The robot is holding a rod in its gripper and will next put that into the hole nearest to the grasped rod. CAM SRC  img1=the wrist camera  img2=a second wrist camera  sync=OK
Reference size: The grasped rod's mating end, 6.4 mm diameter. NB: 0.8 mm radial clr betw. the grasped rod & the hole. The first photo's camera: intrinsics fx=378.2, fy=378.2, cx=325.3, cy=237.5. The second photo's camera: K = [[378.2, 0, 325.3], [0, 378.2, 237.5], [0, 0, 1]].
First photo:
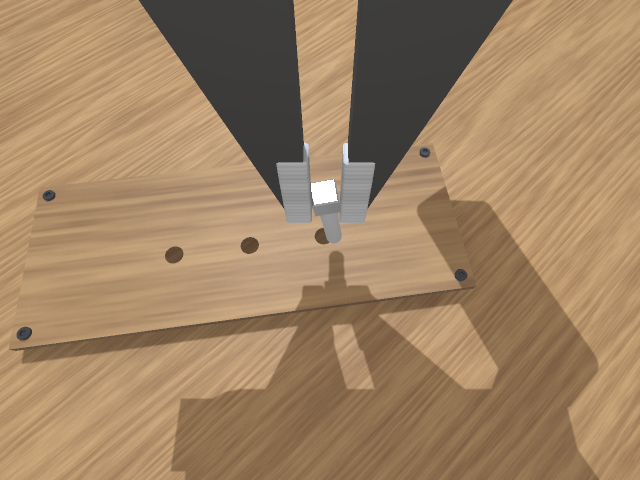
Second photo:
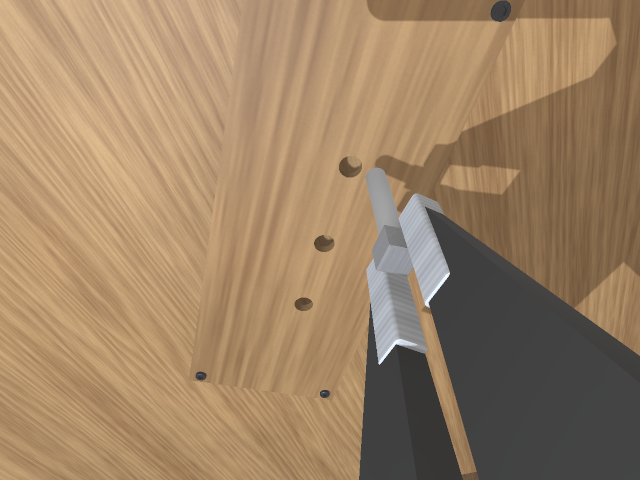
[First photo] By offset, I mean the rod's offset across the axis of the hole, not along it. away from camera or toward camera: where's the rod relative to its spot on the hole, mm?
toward camera, 5 mm

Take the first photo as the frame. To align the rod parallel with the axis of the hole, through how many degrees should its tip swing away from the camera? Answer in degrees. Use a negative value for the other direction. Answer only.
-3.2

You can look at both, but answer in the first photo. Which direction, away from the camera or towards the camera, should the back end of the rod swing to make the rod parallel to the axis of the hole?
away

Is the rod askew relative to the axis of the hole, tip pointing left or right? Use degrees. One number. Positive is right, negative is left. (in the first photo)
5.8

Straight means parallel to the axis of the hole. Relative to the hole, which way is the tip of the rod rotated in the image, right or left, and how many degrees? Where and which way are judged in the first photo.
Right, 5.8 degrees

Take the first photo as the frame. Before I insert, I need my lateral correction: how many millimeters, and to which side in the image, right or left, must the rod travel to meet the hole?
4 mm, left

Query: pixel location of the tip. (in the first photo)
(334, 236)

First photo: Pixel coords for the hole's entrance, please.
(323, 236)

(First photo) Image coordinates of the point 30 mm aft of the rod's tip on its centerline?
(326, 204)

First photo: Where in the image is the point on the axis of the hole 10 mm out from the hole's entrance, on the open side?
(323, 226)

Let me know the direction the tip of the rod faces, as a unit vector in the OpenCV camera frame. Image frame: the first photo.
[0.10, 0.35, 0.93]

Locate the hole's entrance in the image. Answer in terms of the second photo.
(350, 166)

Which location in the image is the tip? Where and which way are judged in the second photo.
(375, 176)

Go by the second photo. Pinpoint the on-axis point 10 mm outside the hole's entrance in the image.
(353, 179)

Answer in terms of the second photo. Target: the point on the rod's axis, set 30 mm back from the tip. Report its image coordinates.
(392, 237)

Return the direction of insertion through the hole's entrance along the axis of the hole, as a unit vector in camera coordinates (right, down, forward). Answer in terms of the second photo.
[-0.03, -0.55, 0.84]

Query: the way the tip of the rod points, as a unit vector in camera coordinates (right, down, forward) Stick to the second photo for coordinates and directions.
[-0.04, -0.64, 0.77]

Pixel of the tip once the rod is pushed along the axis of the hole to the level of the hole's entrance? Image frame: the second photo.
(370, 161)

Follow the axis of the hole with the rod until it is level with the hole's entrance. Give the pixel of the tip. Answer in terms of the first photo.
(333, 247)

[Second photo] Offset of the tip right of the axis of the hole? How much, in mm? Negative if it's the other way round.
7

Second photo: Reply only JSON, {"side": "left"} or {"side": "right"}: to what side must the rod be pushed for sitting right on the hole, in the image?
{"side": "left"}
